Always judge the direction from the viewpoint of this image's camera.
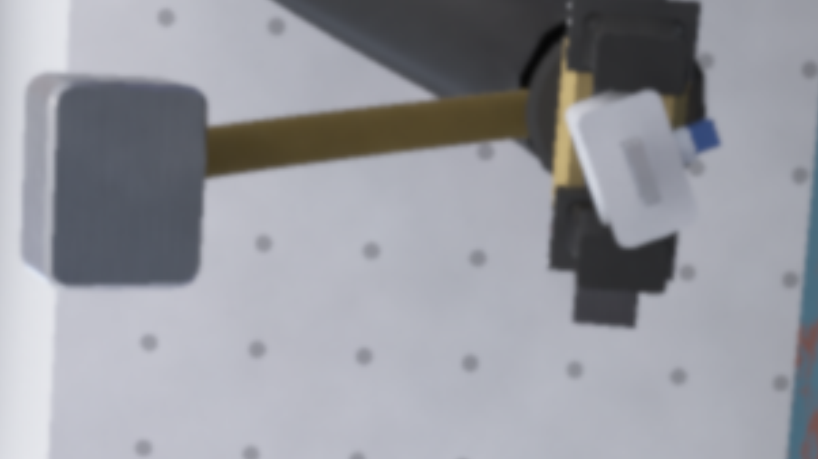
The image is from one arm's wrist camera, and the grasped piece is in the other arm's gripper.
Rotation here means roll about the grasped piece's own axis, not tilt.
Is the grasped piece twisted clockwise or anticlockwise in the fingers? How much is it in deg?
Anticlockwise, 24.3 degrees

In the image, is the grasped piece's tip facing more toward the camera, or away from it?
Toward
